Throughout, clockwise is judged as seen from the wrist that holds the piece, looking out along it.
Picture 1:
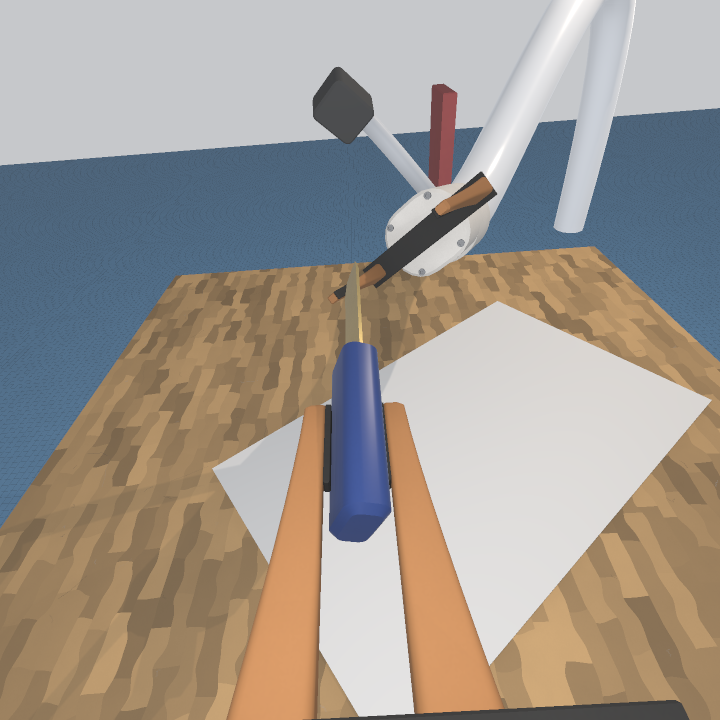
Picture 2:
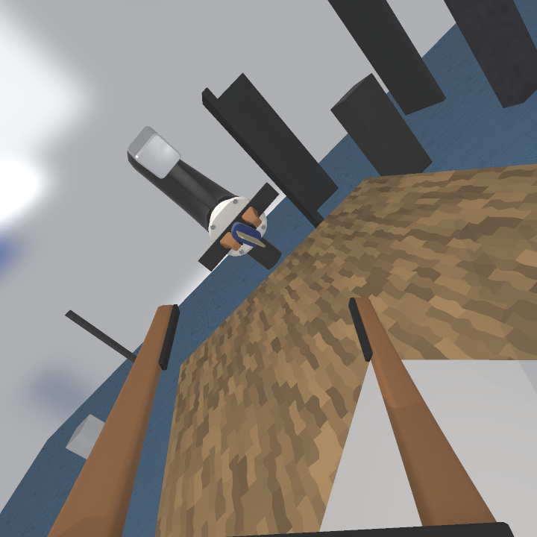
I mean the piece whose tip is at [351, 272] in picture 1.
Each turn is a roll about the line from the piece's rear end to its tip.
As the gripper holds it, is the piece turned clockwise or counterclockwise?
clockwise
